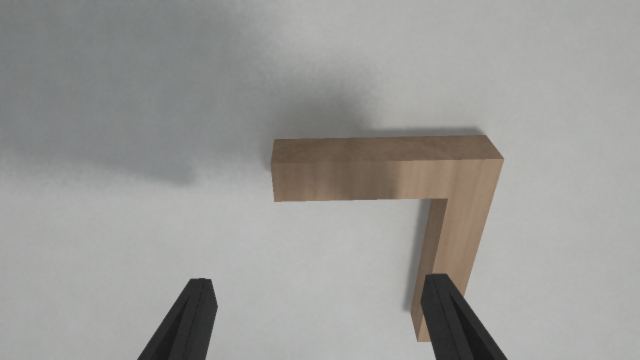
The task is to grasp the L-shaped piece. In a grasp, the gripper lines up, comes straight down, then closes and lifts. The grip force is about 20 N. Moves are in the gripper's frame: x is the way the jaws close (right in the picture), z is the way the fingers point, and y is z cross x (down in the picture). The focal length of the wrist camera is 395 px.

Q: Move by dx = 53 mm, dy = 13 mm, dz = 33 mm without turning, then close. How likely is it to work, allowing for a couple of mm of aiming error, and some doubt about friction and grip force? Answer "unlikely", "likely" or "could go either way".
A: could go either way

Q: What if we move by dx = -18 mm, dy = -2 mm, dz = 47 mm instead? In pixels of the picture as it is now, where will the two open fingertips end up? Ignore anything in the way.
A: (192, 195) and (350, 192)

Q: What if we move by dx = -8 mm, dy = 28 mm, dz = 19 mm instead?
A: (215, 300) and (379, 297)
